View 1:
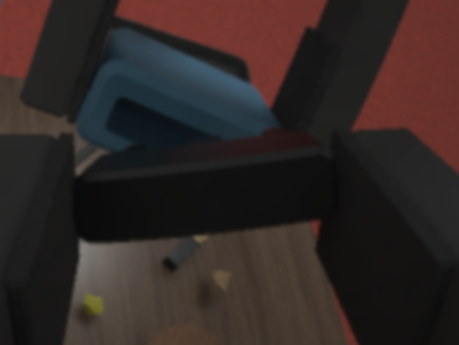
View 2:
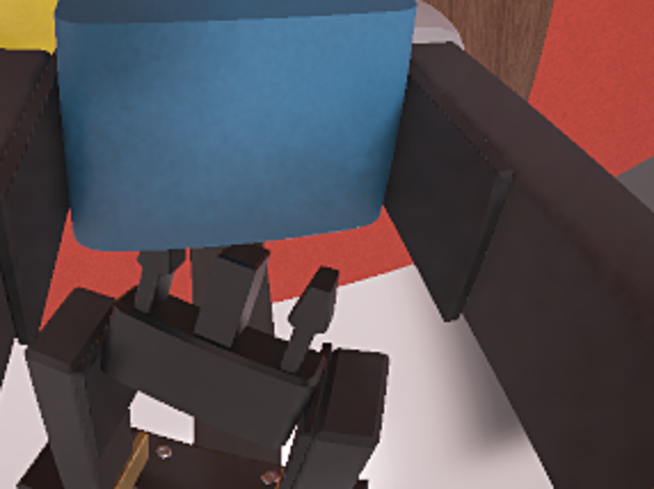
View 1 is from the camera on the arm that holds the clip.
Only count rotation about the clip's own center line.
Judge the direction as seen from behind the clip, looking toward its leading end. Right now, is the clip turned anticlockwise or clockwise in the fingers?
anticlockwise
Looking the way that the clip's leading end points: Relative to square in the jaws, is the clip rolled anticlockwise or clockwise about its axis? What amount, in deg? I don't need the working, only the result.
anticlockwise, 7°
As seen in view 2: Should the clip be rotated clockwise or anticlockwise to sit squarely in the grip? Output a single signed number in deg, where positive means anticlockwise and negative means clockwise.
+7
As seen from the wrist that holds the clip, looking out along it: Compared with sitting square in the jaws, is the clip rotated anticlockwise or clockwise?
anticlockwise
